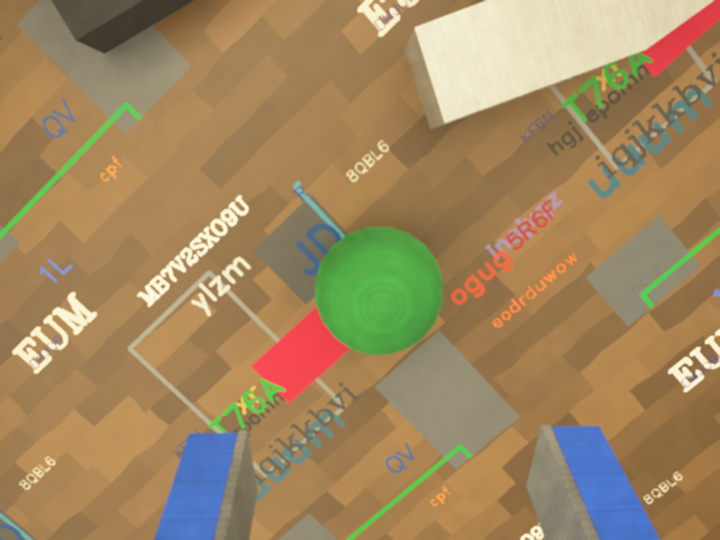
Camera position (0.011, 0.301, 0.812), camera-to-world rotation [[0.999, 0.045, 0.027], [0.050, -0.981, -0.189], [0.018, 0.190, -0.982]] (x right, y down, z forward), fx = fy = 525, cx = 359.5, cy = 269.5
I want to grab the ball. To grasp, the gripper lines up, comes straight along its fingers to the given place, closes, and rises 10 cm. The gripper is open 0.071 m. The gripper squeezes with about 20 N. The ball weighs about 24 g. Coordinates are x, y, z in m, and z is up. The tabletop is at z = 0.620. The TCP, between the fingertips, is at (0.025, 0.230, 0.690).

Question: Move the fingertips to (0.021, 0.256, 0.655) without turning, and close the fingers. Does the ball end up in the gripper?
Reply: No.

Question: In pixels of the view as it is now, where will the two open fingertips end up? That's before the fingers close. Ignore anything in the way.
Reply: (260, 318) and (488, 315)

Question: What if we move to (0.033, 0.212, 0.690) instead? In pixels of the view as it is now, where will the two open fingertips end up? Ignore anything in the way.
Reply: (280, 522) and (552, 516)

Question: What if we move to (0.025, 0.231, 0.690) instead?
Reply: (251, 457) and (531, 451)
